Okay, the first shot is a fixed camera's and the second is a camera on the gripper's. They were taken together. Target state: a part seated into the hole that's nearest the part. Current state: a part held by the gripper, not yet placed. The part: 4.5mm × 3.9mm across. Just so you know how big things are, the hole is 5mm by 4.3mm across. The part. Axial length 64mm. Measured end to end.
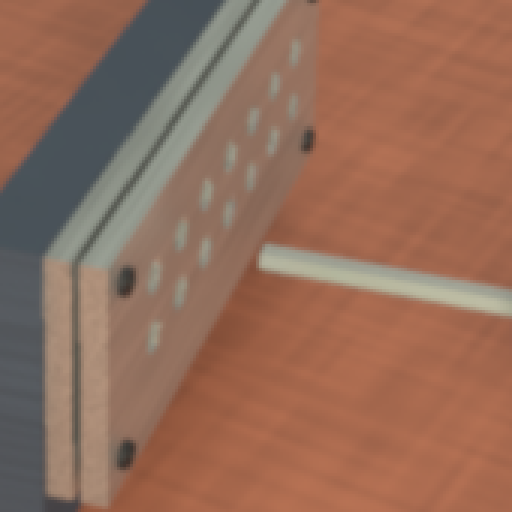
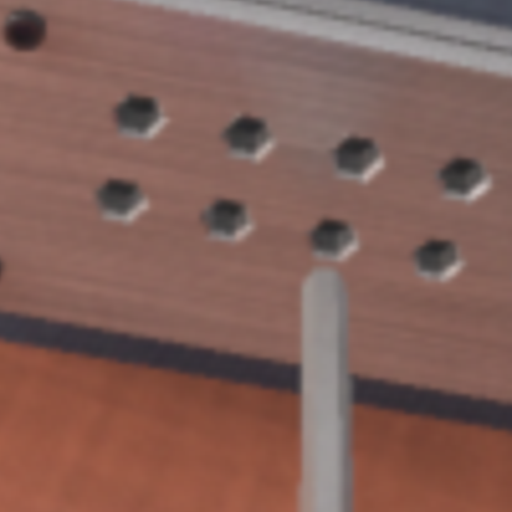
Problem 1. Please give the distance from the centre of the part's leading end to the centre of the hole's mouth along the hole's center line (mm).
9.7 mm

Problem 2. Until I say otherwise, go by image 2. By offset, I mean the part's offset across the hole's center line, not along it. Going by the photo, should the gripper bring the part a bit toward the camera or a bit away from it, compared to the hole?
A bit away from the camera, 2.1 mm.

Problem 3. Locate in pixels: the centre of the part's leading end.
(324, 283)

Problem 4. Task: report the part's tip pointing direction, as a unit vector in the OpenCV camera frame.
[0.00, -0.41, 0.91]

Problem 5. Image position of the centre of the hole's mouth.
(332, 240)

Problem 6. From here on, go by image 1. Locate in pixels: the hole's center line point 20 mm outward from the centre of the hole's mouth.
(327, 274)

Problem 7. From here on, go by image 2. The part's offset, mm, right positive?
-0.9 mm

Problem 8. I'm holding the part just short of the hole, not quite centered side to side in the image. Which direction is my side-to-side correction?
Rightward.

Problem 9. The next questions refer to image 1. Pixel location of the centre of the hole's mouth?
(205, 250)

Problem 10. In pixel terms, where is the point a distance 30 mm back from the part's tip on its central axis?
(449, 292)

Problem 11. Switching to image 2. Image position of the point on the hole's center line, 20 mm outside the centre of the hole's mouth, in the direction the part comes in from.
(335, 371)

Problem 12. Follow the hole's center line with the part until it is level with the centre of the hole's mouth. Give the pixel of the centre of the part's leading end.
(323, 223)

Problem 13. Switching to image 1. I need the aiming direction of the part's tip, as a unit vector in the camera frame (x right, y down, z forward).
[-0.97, -0.15, 0.18]

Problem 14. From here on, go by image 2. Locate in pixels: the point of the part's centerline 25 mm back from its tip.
(326, 471)

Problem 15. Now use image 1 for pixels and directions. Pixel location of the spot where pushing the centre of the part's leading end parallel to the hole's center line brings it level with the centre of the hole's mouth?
(202, 245)

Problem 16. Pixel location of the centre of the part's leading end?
(262, 257)

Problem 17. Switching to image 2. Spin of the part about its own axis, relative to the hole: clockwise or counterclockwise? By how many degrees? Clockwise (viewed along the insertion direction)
Unclear from this view: somewhere between 5.0 deg counterclockwise and 40.0 deg counterclockwise. I'd look again from closer, or from another side.
